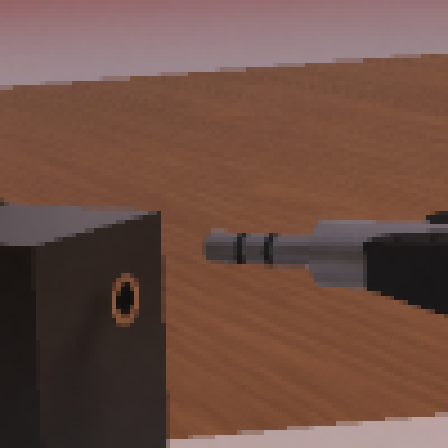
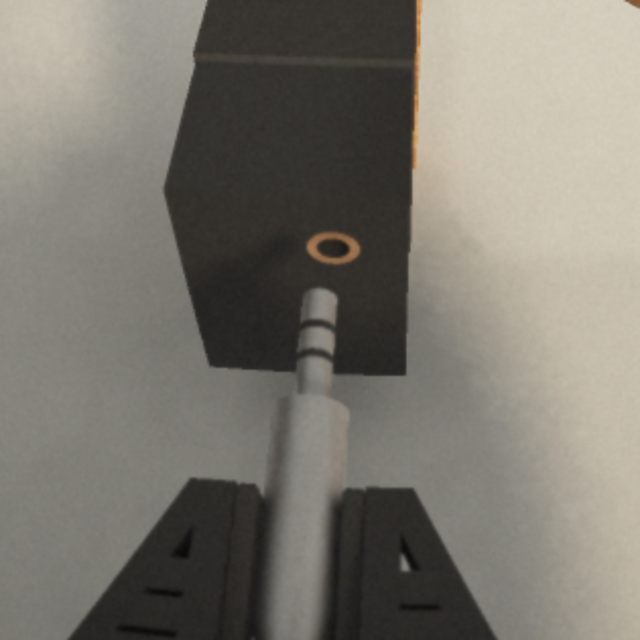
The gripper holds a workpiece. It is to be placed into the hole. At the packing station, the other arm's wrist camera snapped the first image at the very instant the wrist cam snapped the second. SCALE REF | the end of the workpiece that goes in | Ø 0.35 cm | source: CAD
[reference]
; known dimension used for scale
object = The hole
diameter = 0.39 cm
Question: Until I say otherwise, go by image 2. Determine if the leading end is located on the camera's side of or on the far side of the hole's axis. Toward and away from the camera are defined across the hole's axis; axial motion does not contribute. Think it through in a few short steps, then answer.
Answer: Image 2: leading end at x=320, y=294, hole at x=333, y=248
Image 1: leading end at x=208, y=246, hole at x=125, y=299
Let g be the gap along the axis, d the offset away from image 2's camera, and s the offset to the right in image 2
s ≈ -1.0 mm
In image 2 it looks 5.0 mm out along the axis: 0.8 g + 0.6 d = 5.0
In image 1 it looks -6.6 mm across the axis (down is positive): 0.99 d - 0.12 s = -6.6
Solving: g = 11.3 mm, d = -6.8 mm
Answer: camera's side
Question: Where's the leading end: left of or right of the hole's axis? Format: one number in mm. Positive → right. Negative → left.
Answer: -1.0
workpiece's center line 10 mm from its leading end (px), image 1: x=289, y=250
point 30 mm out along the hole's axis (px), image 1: x=367, y=316
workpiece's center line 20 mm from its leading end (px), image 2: x=306, y=467
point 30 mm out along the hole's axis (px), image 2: x=315, y=483
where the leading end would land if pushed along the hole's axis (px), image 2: x=327, y=211
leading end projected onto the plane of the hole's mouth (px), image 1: x=121, y=242
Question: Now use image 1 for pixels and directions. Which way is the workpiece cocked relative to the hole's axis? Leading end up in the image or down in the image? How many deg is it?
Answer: 0°
